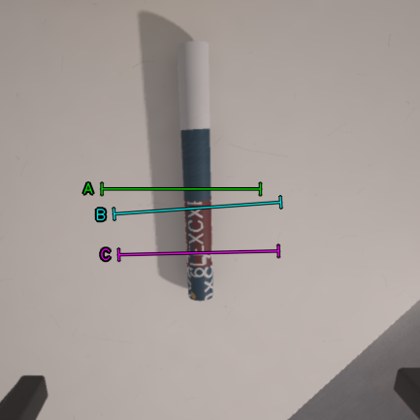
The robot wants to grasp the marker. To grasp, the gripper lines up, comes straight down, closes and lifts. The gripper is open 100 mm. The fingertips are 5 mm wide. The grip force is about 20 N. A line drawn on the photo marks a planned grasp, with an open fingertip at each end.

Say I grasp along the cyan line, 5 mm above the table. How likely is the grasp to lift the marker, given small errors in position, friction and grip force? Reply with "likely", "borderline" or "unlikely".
likely
